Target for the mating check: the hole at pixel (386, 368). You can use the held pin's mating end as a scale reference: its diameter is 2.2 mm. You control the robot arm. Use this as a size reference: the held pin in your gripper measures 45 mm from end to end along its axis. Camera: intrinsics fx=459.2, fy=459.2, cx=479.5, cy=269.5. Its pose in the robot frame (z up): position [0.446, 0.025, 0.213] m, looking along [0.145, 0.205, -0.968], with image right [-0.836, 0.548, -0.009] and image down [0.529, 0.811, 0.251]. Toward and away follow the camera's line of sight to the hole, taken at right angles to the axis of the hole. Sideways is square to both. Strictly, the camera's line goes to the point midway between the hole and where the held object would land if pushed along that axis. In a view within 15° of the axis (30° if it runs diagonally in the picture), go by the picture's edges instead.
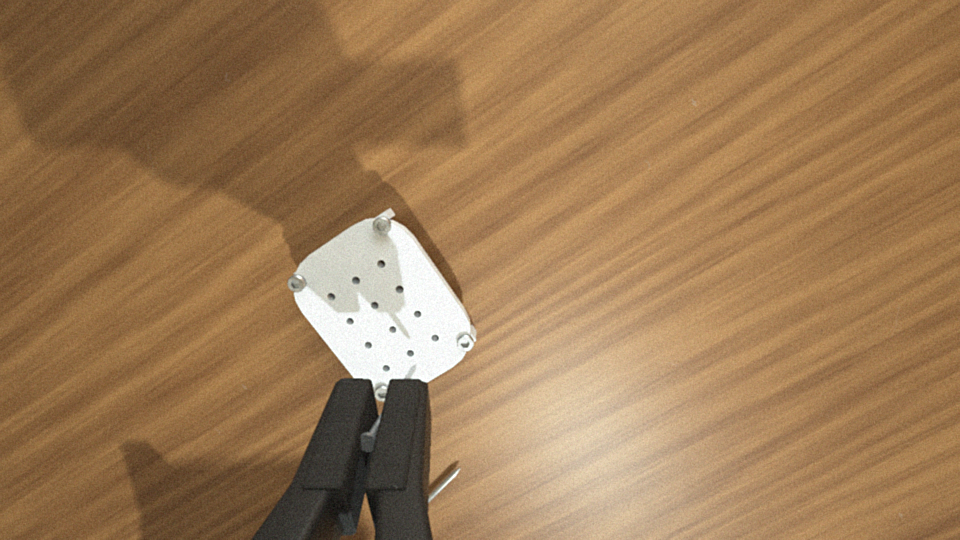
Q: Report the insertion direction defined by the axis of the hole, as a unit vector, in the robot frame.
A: [0.00, 0.00, -1.00]
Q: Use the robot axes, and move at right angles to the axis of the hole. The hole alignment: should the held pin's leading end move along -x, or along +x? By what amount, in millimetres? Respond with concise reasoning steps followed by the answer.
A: Move right ≈ -9.2 mm, along [-0.57, 0.82, 0.00]
Move farther from the camera ≈ 9.3 mm, along [0.82, 0.57, 0.00]
x: -9.2 × -0.57 + 9.3 × 0.82 = 12.9 mm
So: 12.9 mm +x
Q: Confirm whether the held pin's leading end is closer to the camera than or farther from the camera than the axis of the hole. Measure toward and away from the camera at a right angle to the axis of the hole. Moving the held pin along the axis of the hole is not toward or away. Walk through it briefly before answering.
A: Leading end at (415, 364), hole at (386, 368)
Gap along the axis ≈ 7.3 mm
Pushed straight in, it lands at (418, 355)
Its miss has a component of 23.7 px closer to the camera
Scale that way ≈ 2.55 px/mm
Offset = 23.7 / 2.55 = 9.3 mm
So: closer
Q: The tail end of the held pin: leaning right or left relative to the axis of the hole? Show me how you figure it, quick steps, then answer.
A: Leading end at (415, 364)
30 mm back along its center line: (386, 411)
If it were straight, that would be at (400, 412)
The difference has a component of 13.3 px left
At about 3.6 px/mm, that's 13.3 / 3.6 = 3.7 mm
Its tail end leans asin(3.7 / 30) = 7° that way, so its leading end points right
So: left
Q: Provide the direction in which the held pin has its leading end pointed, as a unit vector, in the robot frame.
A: [-0.11, 0.08, -0.99]
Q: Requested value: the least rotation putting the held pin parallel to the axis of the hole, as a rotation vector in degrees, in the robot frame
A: [-4, -6, 0]
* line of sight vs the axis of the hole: 29 degrees
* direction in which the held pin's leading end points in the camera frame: [0.14, -0.24, 0.96]
